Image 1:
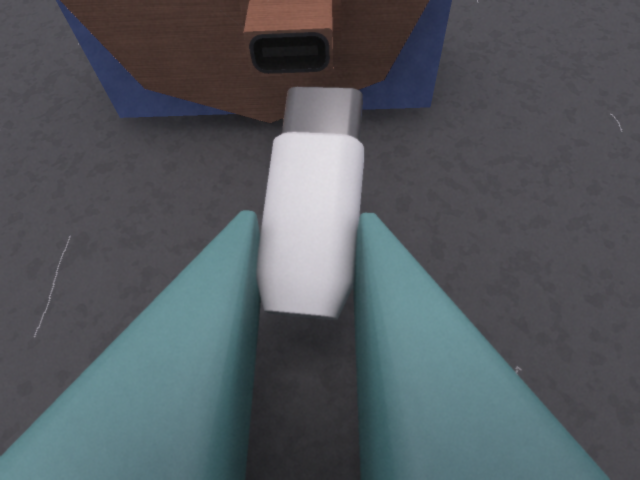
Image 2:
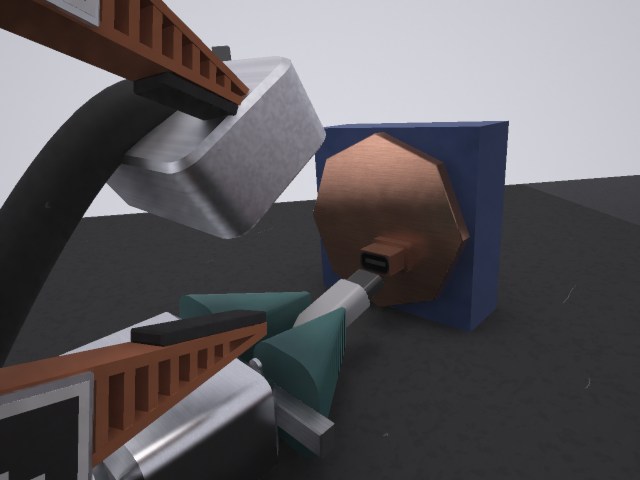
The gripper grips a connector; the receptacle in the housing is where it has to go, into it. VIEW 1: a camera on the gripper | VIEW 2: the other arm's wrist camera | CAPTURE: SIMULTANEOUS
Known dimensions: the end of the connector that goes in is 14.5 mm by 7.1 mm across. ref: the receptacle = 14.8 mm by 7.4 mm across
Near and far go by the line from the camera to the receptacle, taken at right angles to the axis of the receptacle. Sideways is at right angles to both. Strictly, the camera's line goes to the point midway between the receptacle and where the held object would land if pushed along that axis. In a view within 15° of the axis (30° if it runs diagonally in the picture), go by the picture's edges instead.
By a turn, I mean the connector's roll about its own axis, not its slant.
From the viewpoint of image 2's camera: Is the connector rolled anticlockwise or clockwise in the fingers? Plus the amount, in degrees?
anticlockwise, 7 degrees
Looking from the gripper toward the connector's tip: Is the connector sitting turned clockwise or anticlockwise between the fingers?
anticlockwise
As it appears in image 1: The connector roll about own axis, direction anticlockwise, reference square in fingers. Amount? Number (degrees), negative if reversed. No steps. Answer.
7
